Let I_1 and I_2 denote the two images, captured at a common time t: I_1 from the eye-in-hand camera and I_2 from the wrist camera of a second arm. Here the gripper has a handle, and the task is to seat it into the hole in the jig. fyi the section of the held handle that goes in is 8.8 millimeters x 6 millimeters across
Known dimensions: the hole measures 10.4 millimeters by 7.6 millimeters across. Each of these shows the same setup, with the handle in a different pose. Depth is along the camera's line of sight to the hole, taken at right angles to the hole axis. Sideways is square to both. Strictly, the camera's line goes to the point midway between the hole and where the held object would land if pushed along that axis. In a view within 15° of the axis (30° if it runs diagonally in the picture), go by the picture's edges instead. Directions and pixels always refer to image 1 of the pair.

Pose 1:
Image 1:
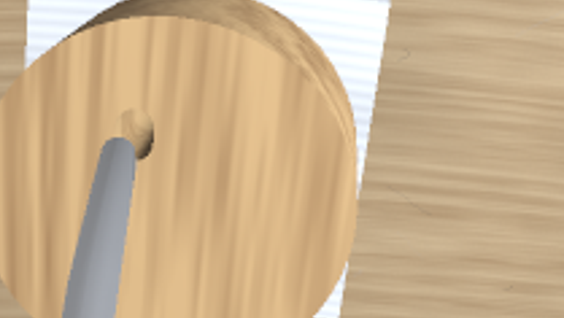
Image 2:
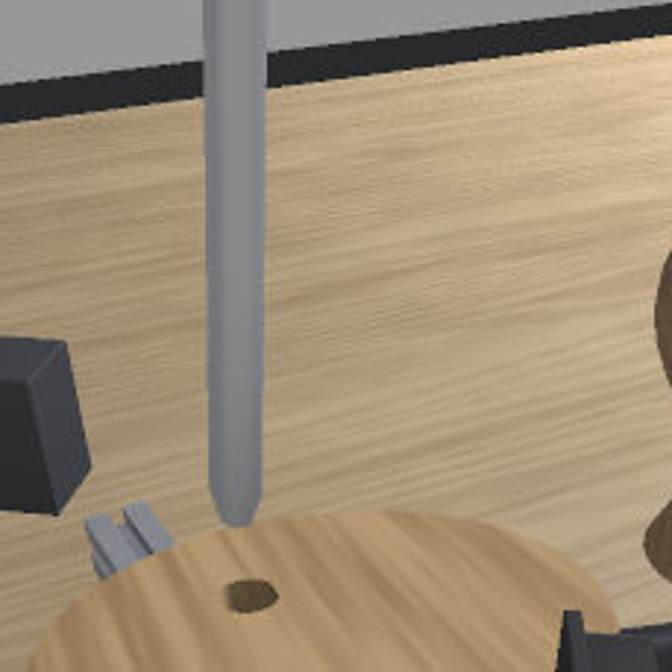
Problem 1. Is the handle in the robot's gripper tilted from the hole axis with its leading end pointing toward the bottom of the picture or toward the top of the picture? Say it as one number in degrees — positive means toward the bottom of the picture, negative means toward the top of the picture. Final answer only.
0
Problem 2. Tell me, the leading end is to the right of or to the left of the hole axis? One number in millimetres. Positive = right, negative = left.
0
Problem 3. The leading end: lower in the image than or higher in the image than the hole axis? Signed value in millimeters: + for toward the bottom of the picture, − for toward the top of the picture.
0

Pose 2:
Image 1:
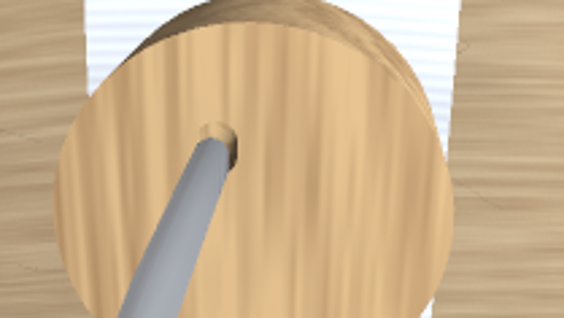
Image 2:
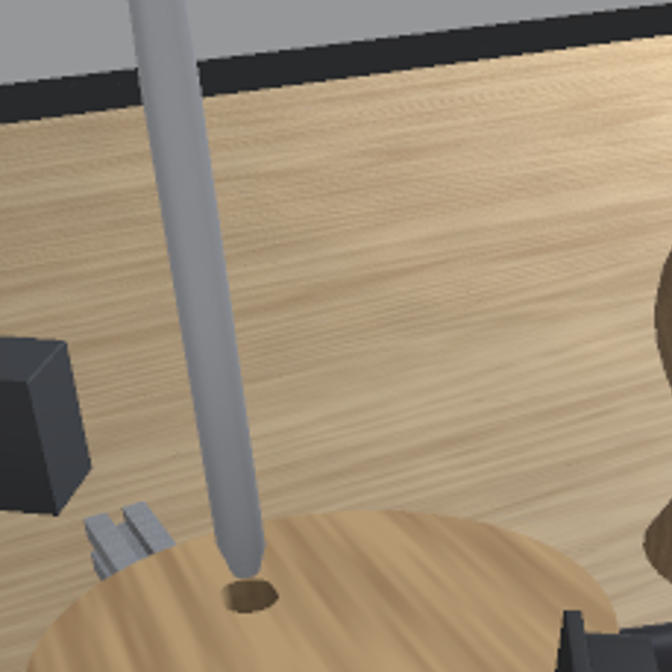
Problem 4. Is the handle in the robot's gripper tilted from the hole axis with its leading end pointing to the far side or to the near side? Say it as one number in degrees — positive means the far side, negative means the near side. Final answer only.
0
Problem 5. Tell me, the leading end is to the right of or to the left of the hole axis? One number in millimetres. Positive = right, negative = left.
0
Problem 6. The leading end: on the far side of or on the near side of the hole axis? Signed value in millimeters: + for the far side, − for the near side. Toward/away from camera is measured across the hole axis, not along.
0

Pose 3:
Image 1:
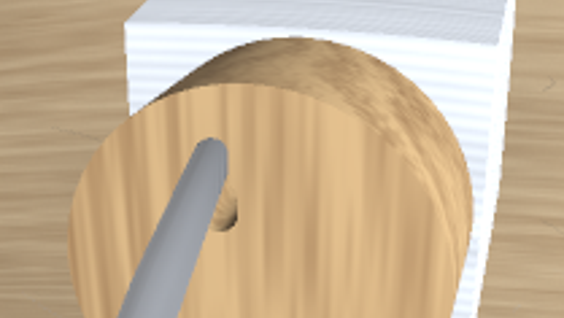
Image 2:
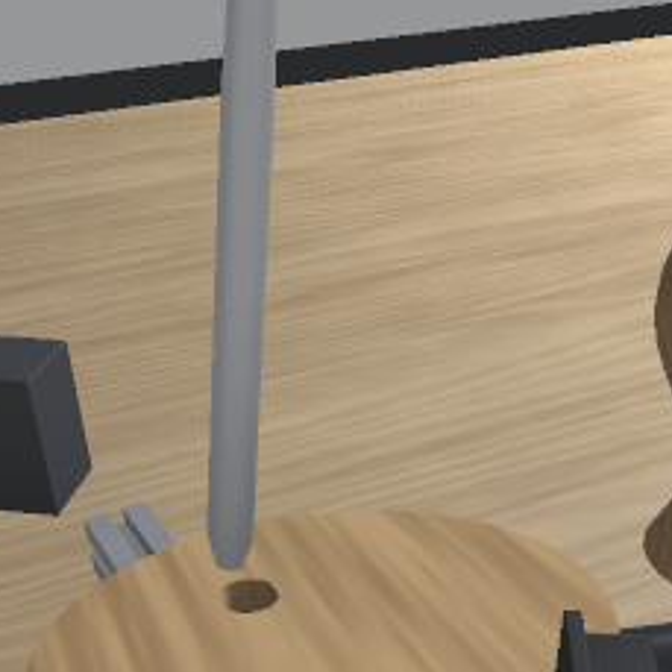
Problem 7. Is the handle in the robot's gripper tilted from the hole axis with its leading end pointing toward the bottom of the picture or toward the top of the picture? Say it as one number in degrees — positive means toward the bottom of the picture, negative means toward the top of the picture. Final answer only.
2
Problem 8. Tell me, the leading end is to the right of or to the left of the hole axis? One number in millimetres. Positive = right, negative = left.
0
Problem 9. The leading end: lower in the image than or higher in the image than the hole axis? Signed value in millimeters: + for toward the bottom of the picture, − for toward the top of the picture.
-10

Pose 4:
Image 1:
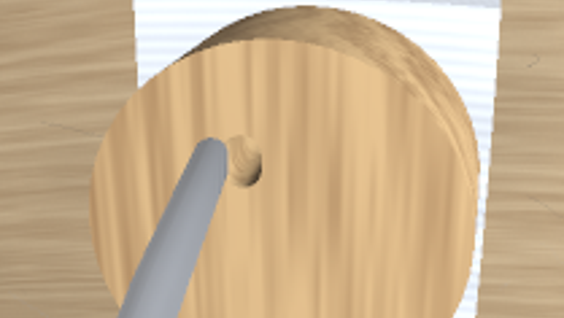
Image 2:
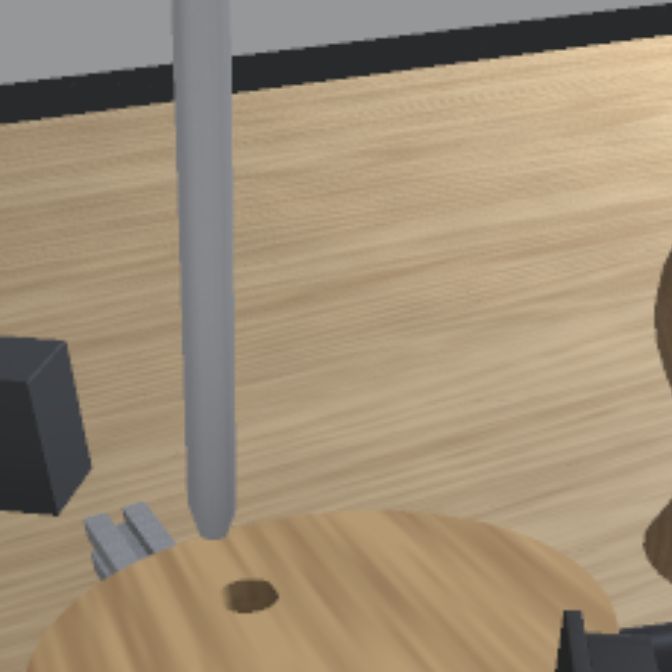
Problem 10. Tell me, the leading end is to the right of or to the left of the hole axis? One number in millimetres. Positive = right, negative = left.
-3
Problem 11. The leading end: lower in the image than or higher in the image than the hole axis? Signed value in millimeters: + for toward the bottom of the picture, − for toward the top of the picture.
-4

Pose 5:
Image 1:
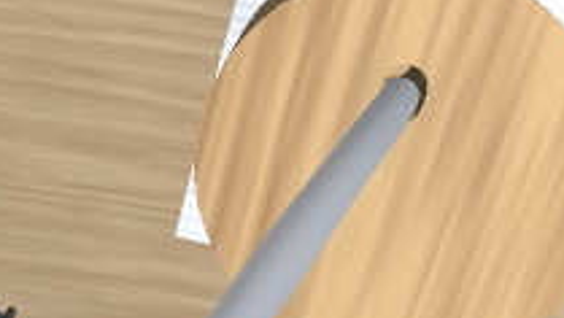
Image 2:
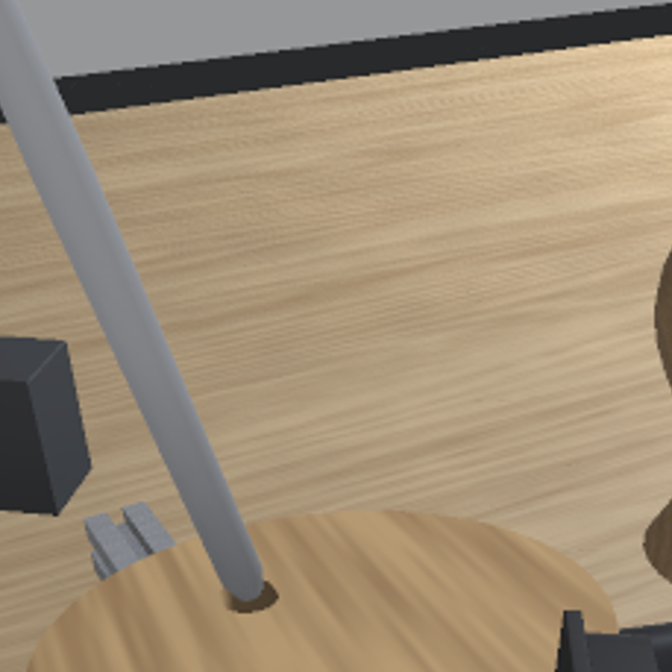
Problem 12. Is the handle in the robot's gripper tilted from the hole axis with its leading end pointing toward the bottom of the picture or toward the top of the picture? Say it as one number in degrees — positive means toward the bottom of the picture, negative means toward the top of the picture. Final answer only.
-8
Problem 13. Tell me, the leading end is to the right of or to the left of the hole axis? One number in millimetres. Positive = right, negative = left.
0
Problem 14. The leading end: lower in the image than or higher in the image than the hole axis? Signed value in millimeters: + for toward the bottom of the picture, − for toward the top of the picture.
0

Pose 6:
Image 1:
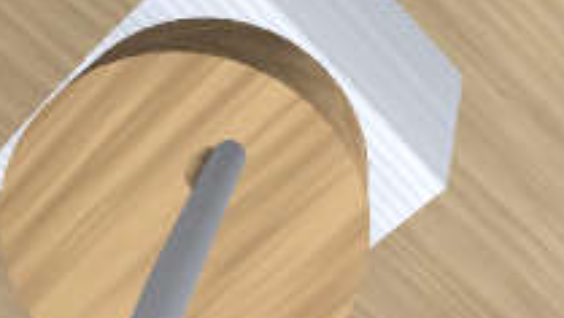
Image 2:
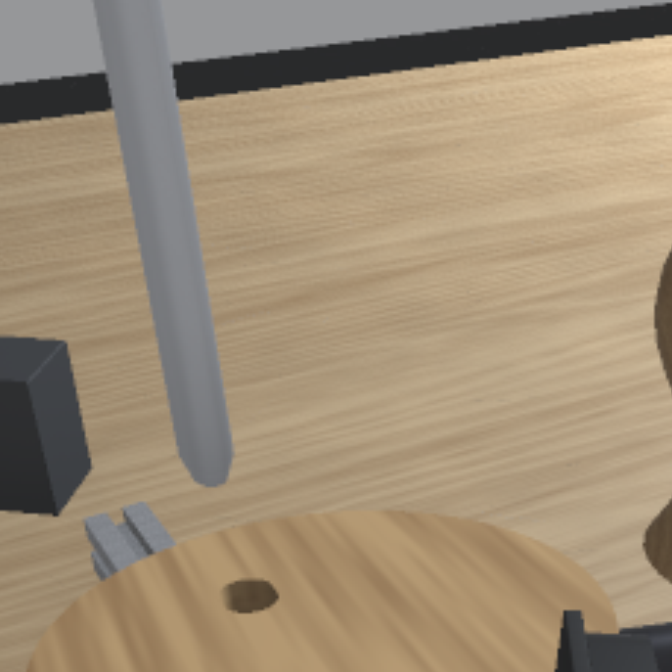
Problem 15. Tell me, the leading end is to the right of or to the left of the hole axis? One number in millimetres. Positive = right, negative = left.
3
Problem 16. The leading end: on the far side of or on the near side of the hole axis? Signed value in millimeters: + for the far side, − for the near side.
-9
